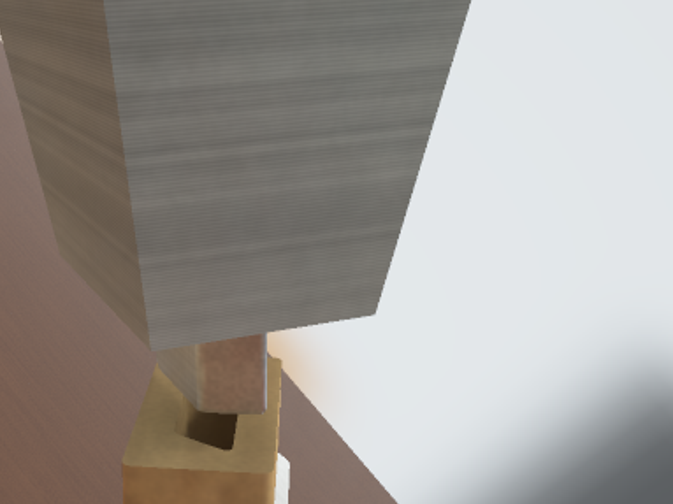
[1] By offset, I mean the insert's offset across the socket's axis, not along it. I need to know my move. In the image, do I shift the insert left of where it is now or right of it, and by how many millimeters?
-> Right of it, 1 mm

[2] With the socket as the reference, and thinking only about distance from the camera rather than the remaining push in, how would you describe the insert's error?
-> Closer to the camera than the target

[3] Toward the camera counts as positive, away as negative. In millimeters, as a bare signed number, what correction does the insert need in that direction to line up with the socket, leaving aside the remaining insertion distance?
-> -3

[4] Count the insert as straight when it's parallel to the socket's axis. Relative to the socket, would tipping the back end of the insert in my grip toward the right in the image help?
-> Yes

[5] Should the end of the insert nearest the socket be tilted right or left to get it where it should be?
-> left

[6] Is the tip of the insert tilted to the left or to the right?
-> The tip is tilted to the right.

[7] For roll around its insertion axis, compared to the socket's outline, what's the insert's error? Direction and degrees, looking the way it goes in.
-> Counterclockwise 27°

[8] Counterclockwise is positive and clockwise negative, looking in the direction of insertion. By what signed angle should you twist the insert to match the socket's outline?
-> -27°

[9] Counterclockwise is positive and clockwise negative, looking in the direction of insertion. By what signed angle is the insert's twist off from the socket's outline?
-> +27°
